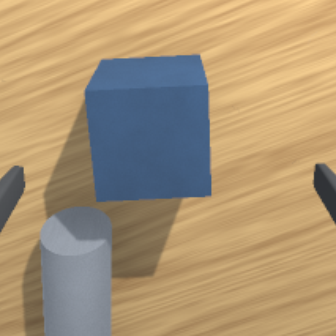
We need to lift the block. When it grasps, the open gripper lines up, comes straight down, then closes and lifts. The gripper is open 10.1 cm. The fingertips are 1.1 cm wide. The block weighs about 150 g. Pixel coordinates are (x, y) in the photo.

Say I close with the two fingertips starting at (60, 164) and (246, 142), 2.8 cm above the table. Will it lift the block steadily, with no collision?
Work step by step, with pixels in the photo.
Way in: clear.
The fingers overlap it by 2.2 cm from their tips.
Width at the pads: 5.7 cm
Once gripped, the pads press on it about 5° from head-on.
Weight: about 150 g
Center of mass: (152, 122), 1.7 cm horizontally from the middle of where it's gripped
The pads can hold that.
Answer: Yes.
